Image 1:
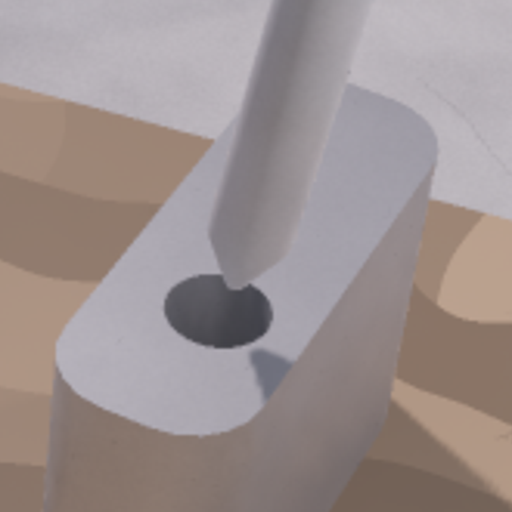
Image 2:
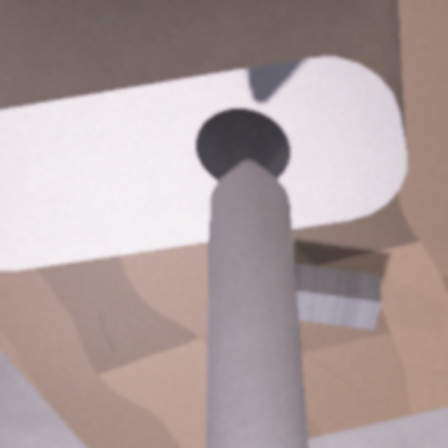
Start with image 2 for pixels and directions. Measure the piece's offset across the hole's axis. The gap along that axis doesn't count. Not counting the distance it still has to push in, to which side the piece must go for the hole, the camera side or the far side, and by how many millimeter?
To the far side, 2.9 mm.
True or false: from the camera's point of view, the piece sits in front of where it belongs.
True
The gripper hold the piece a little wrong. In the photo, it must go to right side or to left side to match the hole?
Left side
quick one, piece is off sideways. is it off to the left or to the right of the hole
to the right
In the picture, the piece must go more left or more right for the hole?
More left
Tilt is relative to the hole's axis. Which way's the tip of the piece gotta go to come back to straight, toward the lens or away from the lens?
Toward
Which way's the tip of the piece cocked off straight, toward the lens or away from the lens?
Away
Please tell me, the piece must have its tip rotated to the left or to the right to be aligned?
To the right.
